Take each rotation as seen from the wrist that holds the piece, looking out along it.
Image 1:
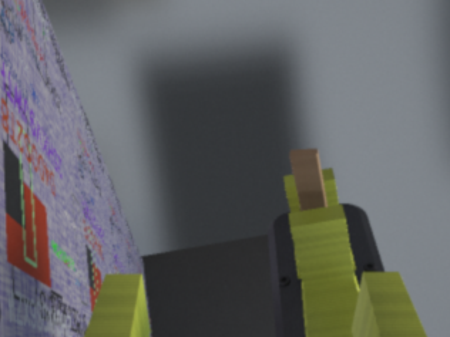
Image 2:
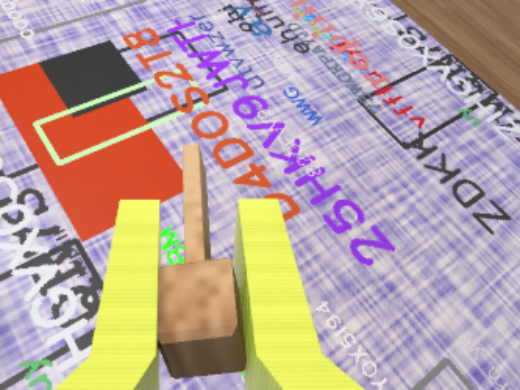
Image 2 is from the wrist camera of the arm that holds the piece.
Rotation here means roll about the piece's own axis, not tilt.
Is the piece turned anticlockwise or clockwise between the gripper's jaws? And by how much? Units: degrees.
anticlockwise, 11°
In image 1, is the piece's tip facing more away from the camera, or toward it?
toward
